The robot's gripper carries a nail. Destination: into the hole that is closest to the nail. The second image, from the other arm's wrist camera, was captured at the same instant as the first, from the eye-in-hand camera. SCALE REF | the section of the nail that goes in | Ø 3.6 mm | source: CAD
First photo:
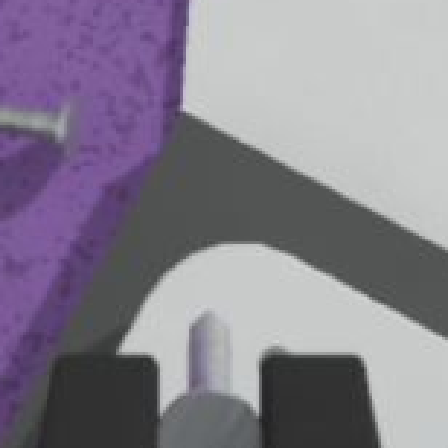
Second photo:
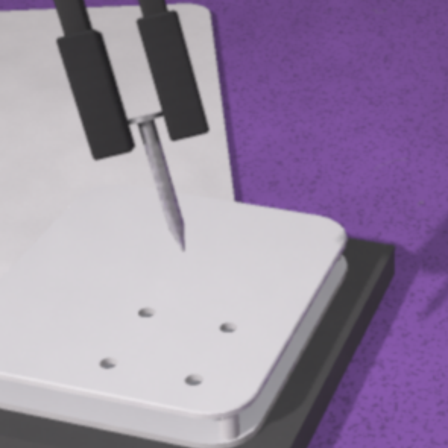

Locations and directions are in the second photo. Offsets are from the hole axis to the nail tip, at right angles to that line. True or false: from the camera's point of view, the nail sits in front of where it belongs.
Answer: True
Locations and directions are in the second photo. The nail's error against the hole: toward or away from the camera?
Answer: Toward
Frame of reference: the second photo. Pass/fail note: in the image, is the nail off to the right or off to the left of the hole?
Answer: Off to the right
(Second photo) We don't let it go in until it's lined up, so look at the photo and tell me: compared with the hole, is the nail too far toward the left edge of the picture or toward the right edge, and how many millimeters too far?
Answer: Toward the right edge, 1.3 mm
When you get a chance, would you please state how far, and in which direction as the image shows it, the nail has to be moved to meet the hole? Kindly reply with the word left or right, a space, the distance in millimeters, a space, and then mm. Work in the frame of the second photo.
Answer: left 1.3 mm
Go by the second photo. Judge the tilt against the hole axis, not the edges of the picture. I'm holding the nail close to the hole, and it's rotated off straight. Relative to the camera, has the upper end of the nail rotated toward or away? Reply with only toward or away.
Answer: away
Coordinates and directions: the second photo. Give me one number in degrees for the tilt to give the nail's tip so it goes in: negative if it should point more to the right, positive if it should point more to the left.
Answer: +9.4°
